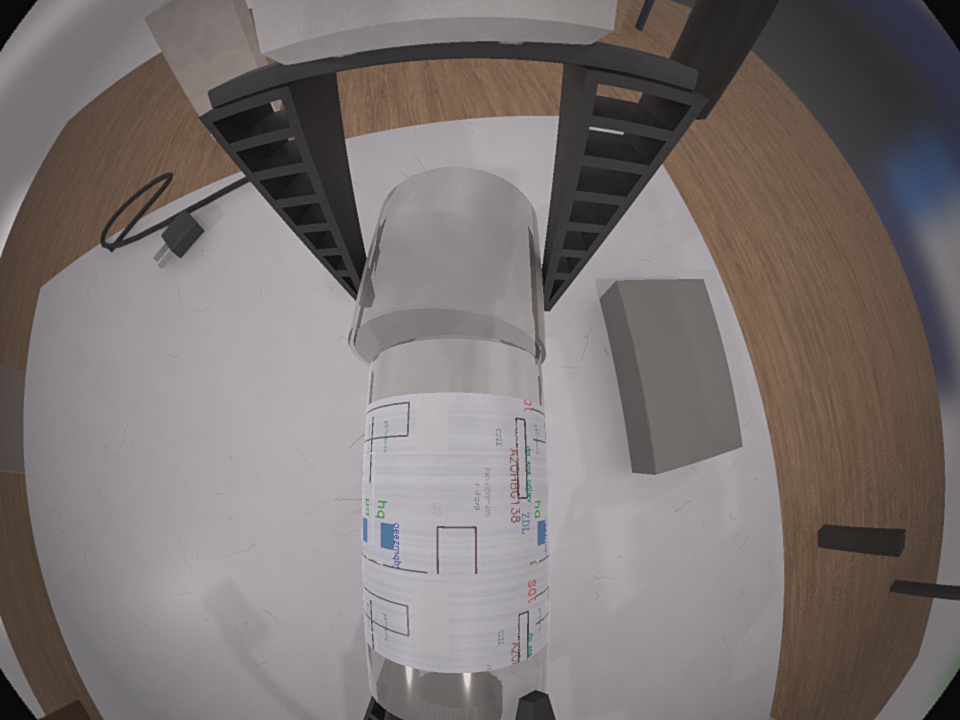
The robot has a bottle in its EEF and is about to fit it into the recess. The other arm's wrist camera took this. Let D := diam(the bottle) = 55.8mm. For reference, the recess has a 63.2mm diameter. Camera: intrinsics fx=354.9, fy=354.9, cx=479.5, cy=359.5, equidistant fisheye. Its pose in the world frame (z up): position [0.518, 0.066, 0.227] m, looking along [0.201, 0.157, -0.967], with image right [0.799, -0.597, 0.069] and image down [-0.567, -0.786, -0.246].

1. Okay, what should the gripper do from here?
Swing the bottle's back end 3° to the left and 2° nearer to the camera, pivoting on its leading end. Move the bottle 0.37 cm to the left. Then slide it straight in.
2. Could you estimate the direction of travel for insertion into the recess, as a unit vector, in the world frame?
[0.63, 0.76, -0.15]
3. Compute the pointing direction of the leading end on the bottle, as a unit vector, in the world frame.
[0.59, 0.80, -0.11]
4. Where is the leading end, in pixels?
(456, 367)
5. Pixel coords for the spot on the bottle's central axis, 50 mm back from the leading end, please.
(455, 524)
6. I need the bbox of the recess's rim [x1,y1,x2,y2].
[353, 308, 540, 386]
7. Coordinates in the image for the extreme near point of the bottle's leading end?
(460, 334)
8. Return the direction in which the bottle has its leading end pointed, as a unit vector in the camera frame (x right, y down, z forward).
[-0.01, -0.94, 0.35]
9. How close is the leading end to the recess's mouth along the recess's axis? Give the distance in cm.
0.45 cm
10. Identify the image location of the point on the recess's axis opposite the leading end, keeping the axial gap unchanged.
(445, 369)
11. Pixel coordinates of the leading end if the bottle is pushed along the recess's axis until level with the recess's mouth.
(457, 354)
